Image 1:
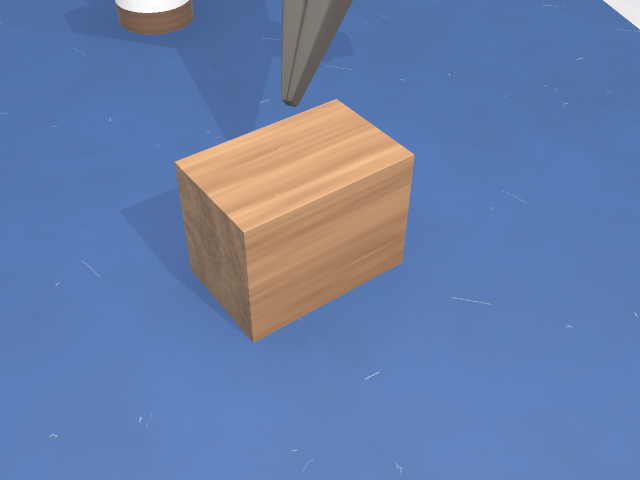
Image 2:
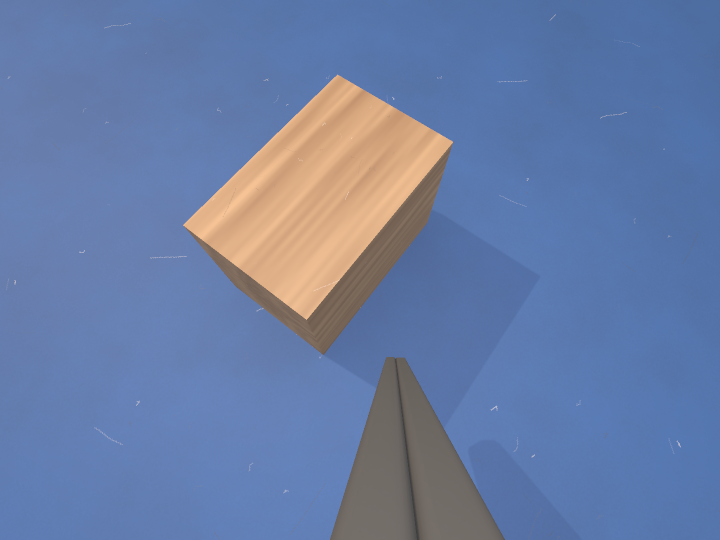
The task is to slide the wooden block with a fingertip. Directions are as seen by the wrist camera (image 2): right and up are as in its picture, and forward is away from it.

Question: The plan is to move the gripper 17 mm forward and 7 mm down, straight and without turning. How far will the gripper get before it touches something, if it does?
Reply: All the way

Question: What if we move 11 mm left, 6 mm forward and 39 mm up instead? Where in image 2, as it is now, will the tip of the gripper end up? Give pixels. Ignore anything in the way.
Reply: (359, 241)

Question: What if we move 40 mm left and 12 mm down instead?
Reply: (263, 408)

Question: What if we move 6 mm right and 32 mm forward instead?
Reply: (402, 348)

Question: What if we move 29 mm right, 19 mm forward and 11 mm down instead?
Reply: (473, 386)

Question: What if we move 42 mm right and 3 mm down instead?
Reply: (531, 377)

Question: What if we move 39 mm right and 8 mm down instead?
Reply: (522, 396)

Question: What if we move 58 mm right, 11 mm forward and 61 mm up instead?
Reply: (565, 177)
